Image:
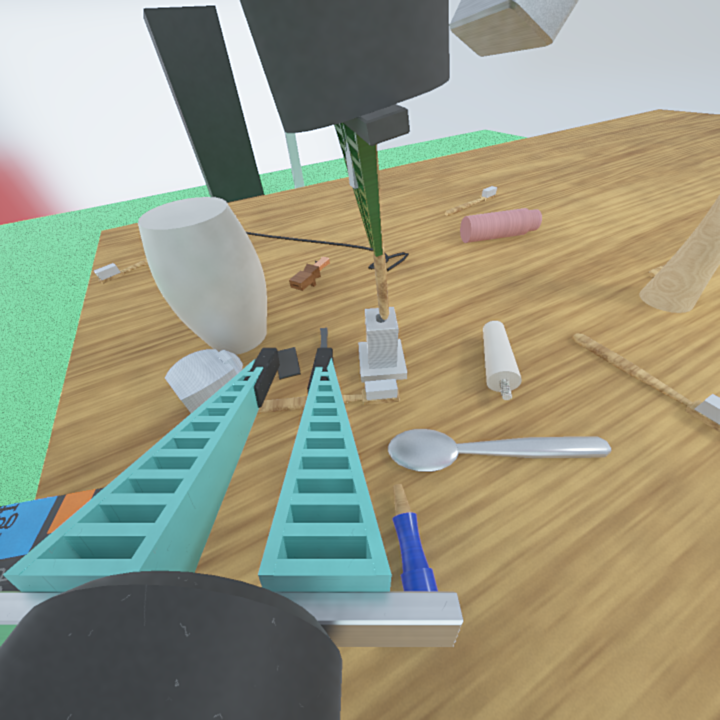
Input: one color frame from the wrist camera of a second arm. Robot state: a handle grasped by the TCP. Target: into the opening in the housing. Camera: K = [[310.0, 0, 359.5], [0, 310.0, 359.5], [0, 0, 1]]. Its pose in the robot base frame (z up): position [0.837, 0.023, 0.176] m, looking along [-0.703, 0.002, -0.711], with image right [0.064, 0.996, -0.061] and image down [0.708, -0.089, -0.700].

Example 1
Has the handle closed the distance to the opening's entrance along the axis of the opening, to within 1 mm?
yes
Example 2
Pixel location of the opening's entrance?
(380,318)
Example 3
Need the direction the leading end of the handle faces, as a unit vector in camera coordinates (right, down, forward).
[0.12, 0.74, 0.66]
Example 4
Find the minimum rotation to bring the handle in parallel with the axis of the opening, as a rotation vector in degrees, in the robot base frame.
[-3, 4, 0]
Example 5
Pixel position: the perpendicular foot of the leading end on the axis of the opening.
(380,317)
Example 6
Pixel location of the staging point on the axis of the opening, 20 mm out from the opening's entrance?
(380,293)
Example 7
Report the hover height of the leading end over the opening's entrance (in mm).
0.4
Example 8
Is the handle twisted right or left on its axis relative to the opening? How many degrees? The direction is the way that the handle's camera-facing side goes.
Hard to tell from this view: somewhere between 10 degrees left and 19 degrees right. I'd look again from closer, or from another side.
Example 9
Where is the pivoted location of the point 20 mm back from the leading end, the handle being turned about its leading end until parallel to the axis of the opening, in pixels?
(384,292)
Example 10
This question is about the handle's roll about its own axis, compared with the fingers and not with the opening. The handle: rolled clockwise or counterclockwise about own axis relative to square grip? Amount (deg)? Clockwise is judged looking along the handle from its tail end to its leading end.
Unclear from this view: probably between 1 degree clockwise and 28 degrees counterclockwise. A closer look or another angle would help.
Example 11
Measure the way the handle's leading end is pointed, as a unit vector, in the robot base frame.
[0.07, 0.06, -1.00]
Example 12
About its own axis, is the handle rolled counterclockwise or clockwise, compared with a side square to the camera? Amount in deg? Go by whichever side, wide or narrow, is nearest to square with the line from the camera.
Can't tell exactly from this view: somewhere between 1 degree counterclockwise and 29 degrees counterclockwise. A closer look or another angle would help.
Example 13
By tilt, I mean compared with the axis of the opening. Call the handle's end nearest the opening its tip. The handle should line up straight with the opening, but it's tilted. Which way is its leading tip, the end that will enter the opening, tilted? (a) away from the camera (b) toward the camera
b
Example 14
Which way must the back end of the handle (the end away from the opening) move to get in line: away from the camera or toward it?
Toward it
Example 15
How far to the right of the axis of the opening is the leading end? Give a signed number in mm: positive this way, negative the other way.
+2.5
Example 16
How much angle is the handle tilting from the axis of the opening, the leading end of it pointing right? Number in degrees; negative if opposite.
+4
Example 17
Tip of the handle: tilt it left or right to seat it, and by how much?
Left by 4°
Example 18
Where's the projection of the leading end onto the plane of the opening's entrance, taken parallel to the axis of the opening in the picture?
(384,318)
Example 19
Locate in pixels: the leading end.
(384,317)
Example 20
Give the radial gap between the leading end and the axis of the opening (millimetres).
2.5
